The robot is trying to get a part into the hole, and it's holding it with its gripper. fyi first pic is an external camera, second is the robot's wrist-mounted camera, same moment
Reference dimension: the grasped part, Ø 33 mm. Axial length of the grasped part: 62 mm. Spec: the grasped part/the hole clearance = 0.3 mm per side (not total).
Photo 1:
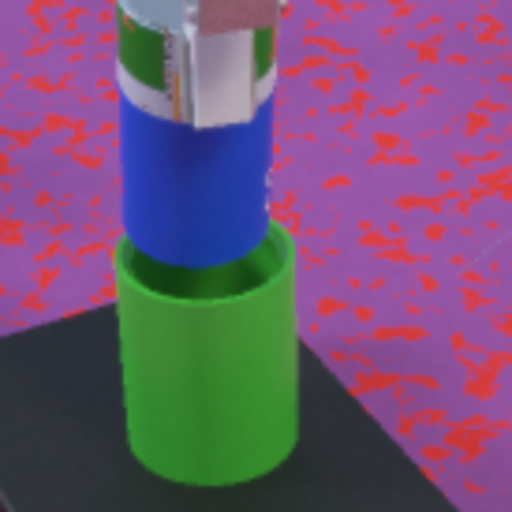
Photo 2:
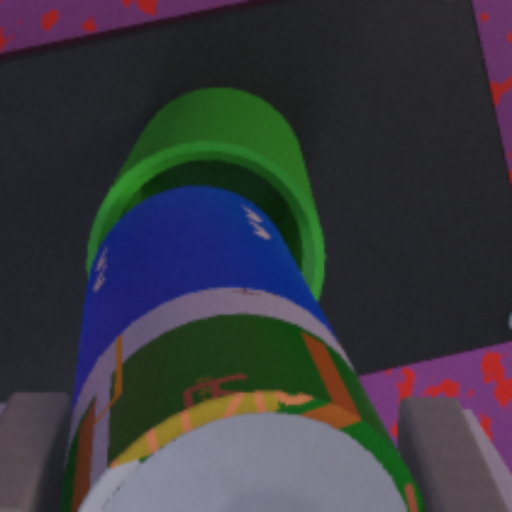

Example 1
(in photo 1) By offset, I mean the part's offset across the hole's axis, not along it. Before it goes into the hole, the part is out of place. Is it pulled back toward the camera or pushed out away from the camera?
Pushed out
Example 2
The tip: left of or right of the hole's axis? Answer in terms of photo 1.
Left
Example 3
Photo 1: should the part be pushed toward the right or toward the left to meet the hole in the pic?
toward the right
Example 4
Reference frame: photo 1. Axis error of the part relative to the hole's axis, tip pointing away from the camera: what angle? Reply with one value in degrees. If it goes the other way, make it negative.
8
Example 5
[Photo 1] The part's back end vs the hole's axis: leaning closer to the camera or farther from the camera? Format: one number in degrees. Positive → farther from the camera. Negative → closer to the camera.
-8
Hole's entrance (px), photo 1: (204, 252)
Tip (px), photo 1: (195, 218)
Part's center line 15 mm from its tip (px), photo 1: (196, 165)
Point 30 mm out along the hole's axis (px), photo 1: (199, 136)
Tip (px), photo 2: (191, 289)
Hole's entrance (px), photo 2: (206, 261)
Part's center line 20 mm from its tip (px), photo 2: (203, 351)
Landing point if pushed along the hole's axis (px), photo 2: (194, 268)
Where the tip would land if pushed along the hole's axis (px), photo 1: (197, 249)
